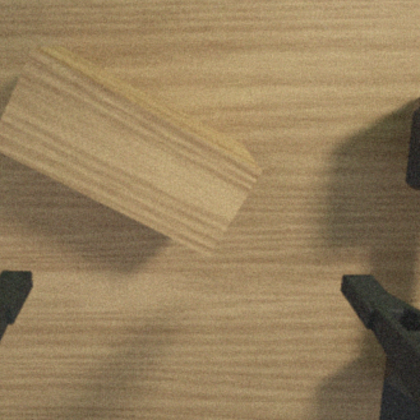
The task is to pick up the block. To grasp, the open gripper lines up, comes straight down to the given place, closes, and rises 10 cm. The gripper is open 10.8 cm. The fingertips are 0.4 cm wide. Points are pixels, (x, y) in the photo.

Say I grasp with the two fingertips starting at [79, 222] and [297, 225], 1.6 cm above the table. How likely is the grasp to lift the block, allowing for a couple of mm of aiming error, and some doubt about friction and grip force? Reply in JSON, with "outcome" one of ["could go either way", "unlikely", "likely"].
{"outcome": "unlikely"}
